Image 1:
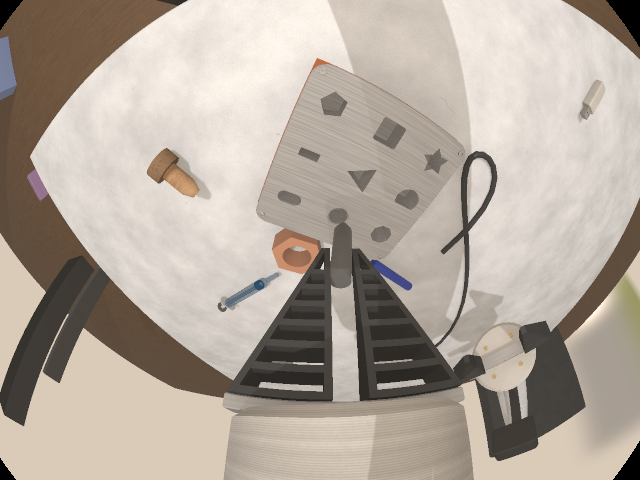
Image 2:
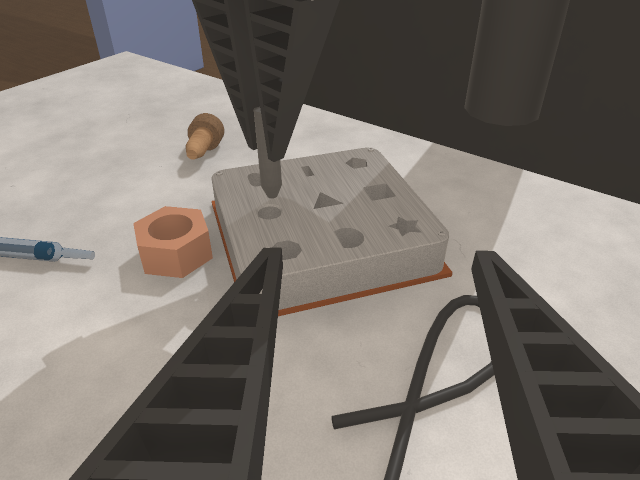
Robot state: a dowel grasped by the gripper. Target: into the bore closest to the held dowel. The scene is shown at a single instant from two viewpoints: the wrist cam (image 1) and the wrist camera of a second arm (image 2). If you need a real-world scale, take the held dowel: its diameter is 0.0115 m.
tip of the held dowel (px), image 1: (343, 225)
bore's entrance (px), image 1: (338, 217)
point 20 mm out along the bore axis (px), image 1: (339, 235)
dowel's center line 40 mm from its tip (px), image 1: (340, 268)
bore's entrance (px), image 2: (269, 211)
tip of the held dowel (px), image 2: (272, 196)
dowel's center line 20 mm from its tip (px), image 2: (269, 162)
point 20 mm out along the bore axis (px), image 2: (267, 181)
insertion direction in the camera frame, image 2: [0.00, 0.79, 0.61]
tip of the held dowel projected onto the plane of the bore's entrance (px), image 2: (273, 212)
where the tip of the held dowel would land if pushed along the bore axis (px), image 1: (342, 216)
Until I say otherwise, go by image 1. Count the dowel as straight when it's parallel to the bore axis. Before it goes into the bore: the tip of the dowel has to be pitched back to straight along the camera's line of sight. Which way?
Toward the lens
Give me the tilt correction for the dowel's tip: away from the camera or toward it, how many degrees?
Toward the camera, 3°
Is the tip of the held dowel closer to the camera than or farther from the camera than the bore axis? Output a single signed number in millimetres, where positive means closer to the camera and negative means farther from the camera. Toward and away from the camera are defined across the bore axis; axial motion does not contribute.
0.6
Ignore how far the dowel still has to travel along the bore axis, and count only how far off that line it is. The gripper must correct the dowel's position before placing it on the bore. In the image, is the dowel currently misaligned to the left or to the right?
To the right
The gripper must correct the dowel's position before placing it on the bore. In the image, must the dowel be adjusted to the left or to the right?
To the left
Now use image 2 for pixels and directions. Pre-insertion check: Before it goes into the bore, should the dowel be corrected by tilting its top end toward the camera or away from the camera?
Its top end should be tilted 6° toward the camera.
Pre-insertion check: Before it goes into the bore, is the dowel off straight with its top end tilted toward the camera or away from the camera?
Its top end is tilted 6° away from the camera.
